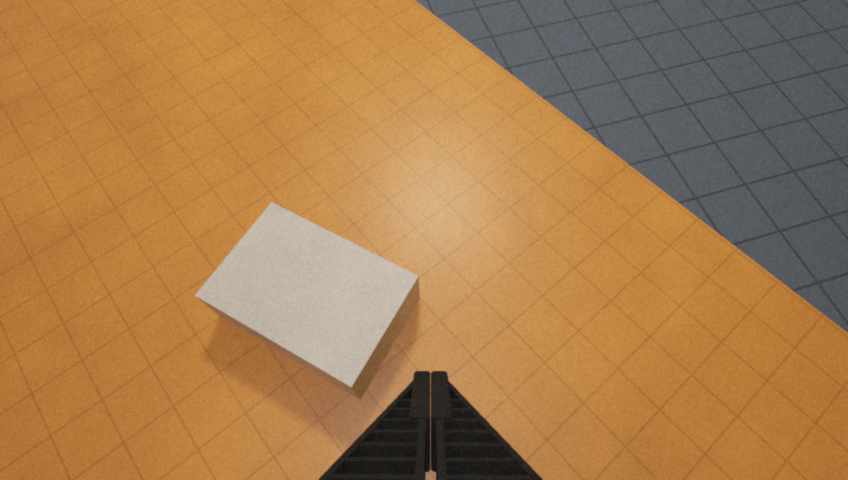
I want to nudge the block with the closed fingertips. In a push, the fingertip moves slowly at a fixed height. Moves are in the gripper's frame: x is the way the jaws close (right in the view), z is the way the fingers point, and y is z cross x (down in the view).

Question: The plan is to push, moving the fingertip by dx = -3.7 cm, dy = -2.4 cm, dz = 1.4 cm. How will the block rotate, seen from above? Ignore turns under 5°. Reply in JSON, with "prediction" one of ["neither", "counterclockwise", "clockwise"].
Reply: {"prediction": "neither"}

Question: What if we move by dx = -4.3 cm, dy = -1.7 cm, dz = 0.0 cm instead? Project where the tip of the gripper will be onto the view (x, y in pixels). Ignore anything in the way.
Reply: [306, 343]

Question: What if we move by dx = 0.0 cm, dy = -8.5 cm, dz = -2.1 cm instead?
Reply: [430, 131]
